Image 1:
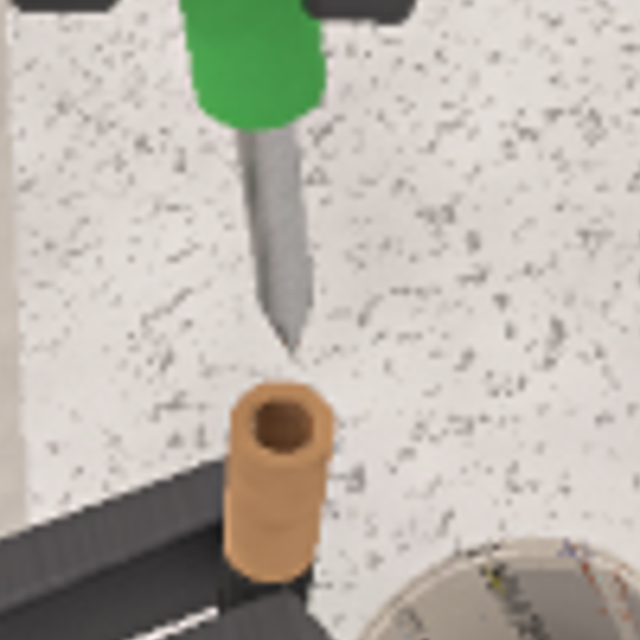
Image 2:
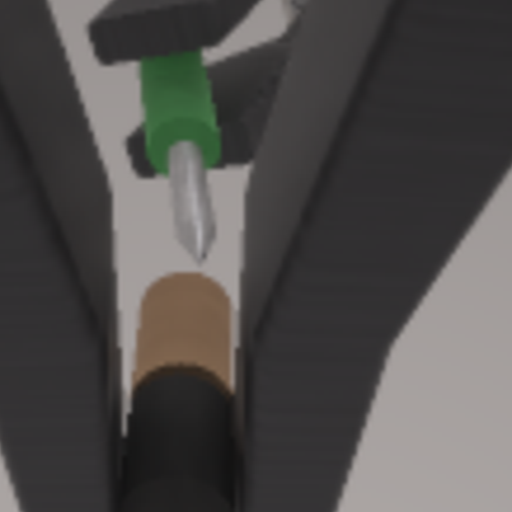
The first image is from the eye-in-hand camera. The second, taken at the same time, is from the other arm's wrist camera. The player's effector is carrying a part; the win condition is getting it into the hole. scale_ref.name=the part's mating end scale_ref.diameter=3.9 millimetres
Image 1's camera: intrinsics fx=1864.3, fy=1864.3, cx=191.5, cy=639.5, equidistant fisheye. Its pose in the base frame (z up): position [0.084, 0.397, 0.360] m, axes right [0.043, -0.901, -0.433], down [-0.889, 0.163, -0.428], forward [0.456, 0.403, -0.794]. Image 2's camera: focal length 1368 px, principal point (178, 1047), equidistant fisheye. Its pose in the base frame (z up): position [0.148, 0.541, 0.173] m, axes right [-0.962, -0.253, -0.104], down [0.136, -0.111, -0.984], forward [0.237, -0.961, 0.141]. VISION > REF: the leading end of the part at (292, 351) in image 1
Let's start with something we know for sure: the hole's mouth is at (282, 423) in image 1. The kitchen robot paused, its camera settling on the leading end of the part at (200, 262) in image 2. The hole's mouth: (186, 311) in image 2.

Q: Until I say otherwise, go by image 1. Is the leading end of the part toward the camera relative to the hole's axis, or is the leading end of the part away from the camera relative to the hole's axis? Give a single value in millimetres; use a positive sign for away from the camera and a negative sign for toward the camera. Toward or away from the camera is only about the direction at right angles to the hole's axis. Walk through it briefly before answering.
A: Image 1: leading end at (292, 351), hole at (282, 423)
Image 2: leading end at (200, 262), hole at (186, 311)
Let g be the gap along the axis, d the offset away from image 1's camera, and s the offset to the right in image 1
s ≈ 0.1 mm
In image 1 it looks 5.1 mm out along the axis: 0.56 g + 0.83 d = 5.1
In image 2 it looks 5.0 mm out along the axis: 0.43 g - 0.34 d - 0.84 s = 5.0
Solving: g = 10.9 mm, d = -1.2 mm
Answer: -1.2

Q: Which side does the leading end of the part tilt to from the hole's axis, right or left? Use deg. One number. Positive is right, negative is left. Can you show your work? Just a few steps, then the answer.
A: Leading end at (292, 351)
30 mm back along its center line: (254, 37)
If it were straight, that would be at (323, 53)
The difference has a component of 70.7 px left
At about 17.16 px/mm, that's 70.7 / 17.16 = 4.1 mm
Its tail end leans asin(4.1 / 30) = 8° that way, so its leading end points right
Answer: +8

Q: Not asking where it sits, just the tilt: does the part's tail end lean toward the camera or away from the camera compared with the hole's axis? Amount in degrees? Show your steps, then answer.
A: If it were straight, the part would be seen about 36° from end-on
It's seen about 39° from end-on
Its tail end leans 39 - 36 = 3° away from the camera, so its leading end points toward the camera
Answer: 3° away
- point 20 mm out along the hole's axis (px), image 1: (300, 260)
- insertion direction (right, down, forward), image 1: [-0.02, 0.45, 0.89]
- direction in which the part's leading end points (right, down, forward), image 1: [0.12, 0.49, 0.86]
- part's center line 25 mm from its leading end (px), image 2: (184, 153)
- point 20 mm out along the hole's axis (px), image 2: (190, 230)
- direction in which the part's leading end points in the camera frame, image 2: [0.06, 0.89, -0.45]
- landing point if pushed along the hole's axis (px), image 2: (198, 309)
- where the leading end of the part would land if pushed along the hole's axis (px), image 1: (283, 435)
